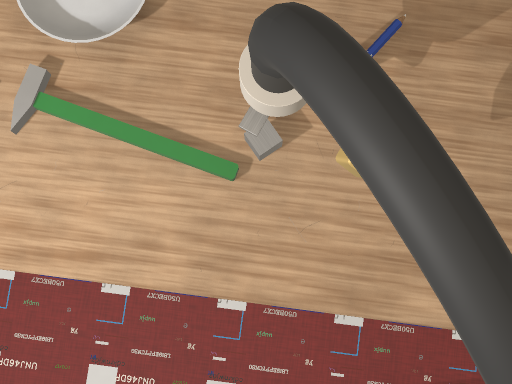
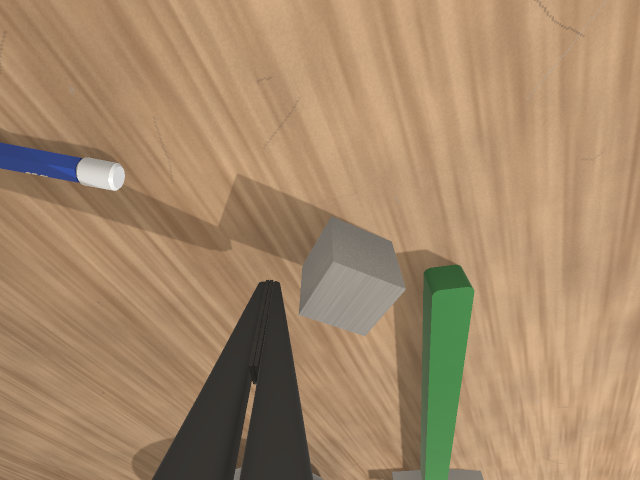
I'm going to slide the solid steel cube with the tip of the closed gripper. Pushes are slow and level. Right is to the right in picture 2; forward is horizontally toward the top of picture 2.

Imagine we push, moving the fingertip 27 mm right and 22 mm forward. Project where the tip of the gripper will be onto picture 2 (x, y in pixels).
[335, 248]

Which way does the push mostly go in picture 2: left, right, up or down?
right

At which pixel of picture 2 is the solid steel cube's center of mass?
[348, 276]

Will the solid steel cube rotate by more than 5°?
Yes

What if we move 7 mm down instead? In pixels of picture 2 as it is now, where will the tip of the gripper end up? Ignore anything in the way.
[272, 278]
